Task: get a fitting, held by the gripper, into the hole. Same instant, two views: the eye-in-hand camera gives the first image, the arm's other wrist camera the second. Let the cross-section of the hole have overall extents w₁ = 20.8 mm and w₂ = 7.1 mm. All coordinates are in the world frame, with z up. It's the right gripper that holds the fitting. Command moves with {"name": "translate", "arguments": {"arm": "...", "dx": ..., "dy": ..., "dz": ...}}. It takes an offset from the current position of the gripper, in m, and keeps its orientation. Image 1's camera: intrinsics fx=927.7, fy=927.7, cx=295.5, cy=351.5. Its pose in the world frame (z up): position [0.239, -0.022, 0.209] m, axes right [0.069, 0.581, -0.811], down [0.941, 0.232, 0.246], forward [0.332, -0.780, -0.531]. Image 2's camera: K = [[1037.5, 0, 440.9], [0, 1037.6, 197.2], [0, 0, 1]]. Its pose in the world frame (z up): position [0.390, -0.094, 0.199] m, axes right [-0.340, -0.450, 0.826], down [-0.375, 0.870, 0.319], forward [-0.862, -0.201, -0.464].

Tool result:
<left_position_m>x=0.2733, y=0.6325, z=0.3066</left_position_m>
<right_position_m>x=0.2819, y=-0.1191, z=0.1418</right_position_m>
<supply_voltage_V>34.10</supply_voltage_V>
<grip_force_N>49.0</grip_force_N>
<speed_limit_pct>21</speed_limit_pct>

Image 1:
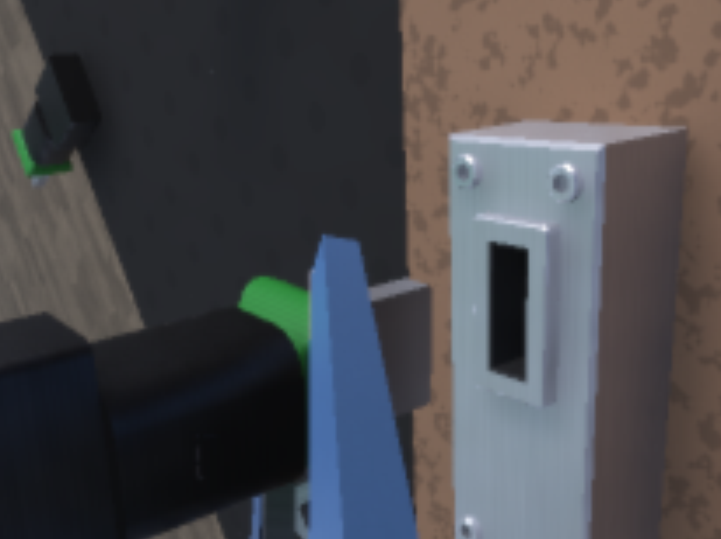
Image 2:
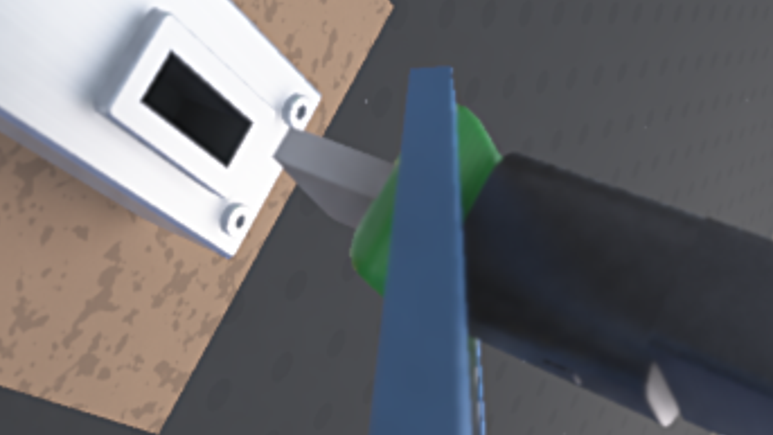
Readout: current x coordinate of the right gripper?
0.2819
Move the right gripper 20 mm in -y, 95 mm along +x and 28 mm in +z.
{"name": "translate", "arguments": {"arm": "right", "dx": 0.0950, "dy": -0.0200, "dz": 0.0280}}
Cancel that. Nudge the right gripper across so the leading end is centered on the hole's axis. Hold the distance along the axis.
{"name": "translate", "arguments": {"arm": "right", "dx": 0.0008, "dy": -0.0020, "dz": 0.0000}}
